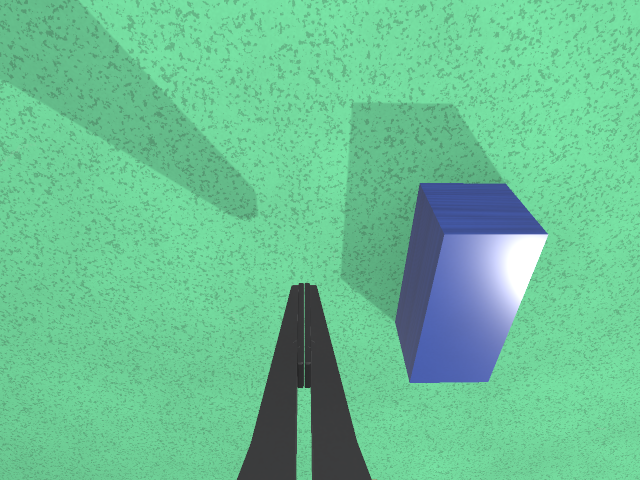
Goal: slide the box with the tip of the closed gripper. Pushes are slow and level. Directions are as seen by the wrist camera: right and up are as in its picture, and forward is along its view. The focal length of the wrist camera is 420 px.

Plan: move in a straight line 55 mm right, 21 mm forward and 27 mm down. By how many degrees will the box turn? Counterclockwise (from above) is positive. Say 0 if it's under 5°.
33
